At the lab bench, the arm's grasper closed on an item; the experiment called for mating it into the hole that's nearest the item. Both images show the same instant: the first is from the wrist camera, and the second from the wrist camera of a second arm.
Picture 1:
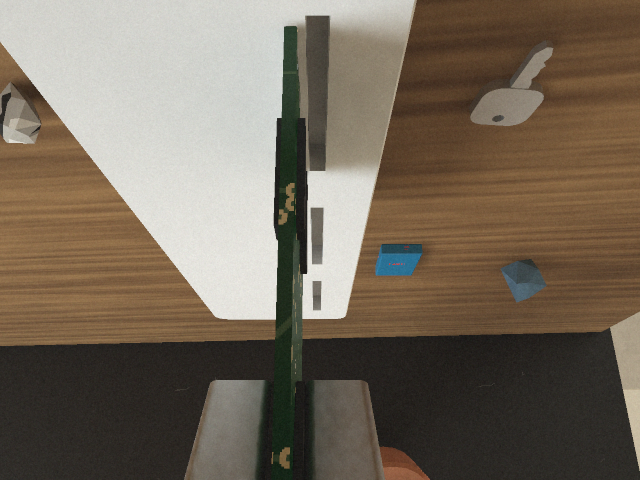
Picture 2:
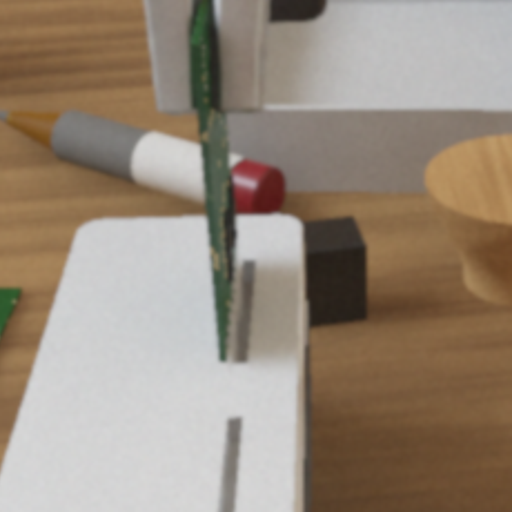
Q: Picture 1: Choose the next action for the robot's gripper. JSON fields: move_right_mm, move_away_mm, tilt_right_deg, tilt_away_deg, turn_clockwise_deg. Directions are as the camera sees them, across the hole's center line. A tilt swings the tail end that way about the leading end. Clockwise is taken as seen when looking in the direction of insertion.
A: {"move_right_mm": 3.3, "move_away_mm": -0.8, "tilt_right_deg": 0, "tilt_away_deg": 0, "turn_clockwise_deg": 0}
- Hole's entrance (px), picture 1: (317, 110)
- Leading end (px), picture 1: (296, 113)
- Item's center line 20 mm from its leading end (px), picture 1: (294, 232)
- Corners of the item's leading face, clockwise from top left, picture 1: (284, 25), (297, 25), (303, 171), (295, 171)
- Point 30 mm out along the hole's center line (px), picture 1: (318, 298)
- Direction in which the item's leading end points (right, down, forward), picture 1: [0.00, -0.93, 0.37]
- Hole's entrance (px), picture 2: (244, 308)
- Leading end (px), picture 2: (228, 309)
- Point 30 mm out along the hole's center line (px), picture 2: (236, 181)
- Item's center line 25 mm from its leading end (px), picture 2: (220, 205)
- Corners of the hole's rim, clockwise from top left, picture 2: (242, 259), (256, 258), (247, 363), (232, 363)
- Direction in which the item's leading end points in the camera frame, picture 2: [0.05, 0.83, 0.55]
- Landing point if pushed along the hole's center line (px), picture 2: (228, 310)
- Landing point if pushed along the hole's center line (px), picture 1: (296, 112)
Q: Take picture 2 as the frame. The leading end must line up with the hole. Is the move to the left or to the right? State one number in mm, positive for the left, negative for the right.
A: -3
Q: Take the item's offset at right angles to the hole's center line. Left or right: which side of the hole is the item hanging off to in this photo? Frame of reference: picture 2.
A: left
